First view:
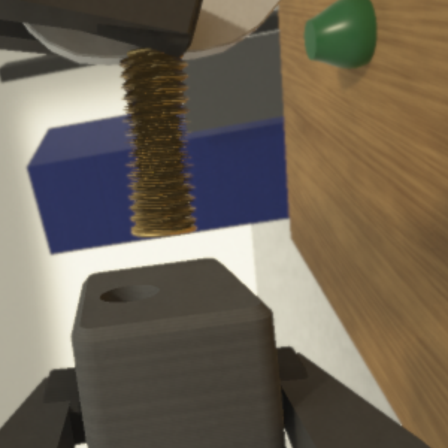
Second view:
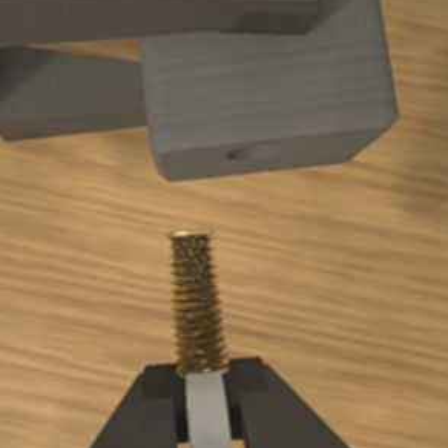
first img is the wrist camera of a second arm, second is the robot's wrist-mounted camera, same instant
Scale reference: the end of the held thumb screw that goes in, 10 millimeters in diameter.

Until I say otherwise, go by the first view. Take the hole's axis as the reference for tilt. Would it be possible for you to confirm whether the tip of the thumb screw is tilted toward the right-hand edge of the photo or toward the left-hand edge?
It is tilted toward the left-hand edge.
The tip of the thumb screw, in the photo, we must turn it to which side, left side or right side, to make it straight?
right
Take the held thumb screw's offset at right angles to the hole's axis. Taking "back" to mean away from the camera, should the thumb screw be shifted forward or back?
back
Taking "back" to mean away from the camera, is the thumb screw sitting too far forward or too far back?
too far forward
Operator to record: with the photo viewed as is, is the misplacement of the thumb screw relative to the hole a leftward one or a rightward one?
Rightward
